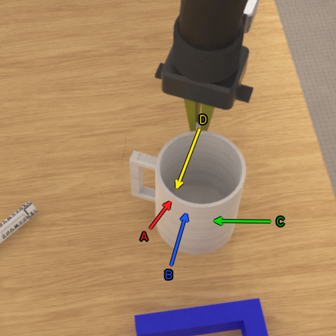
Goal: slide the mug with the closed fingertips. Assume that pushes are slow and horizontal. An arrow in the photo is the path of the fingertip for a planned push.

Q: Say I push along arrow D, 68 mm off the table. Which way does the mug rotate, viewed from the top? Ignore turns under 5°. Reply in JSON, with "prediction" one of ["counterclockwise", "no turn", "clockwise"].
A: {"prediction": "counterclockwise"}
